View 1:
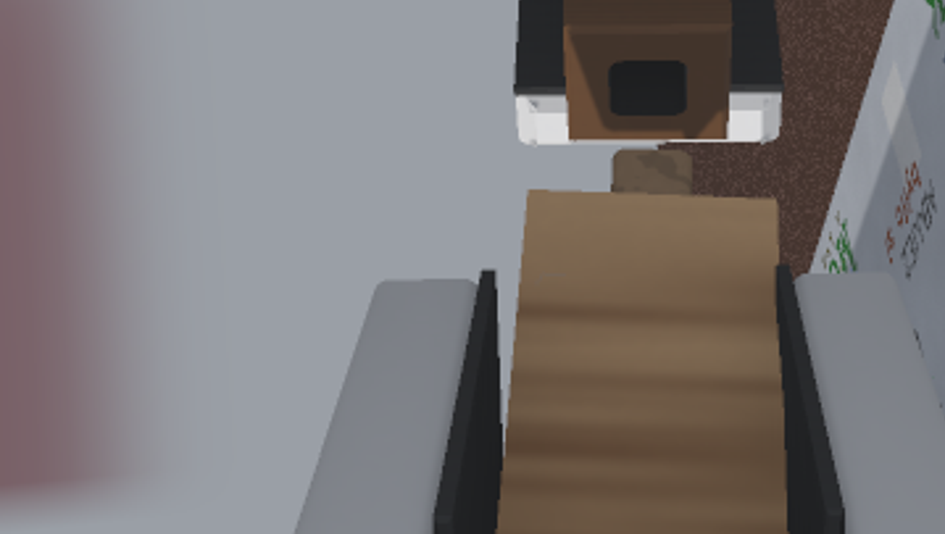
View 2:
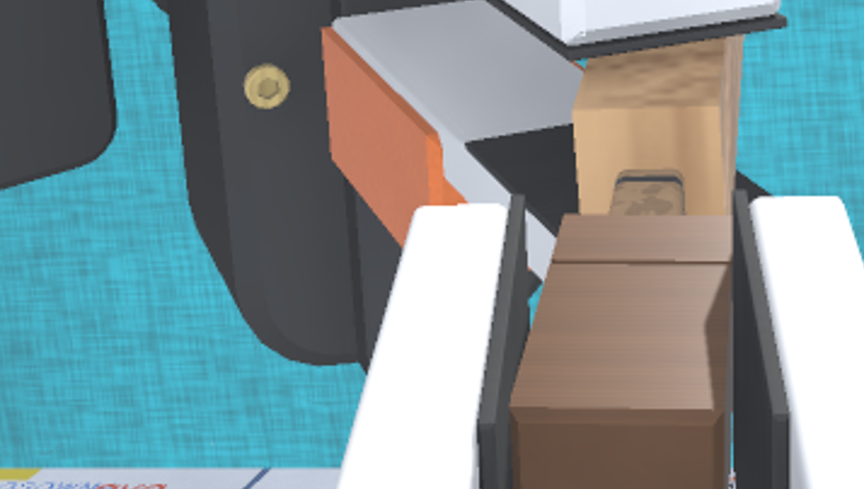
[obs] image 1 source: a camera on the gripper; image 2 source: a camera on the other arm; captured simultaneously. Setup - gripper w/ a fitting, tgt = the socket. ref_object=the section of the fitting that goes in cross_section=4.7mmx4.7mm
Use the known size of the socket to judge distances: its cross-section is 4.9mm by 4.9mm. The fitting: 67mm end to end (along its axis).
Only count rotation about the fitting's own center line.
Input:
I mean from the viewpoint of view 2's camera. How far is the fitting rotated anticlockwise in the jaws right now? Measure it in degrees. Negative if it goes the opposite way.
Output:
2
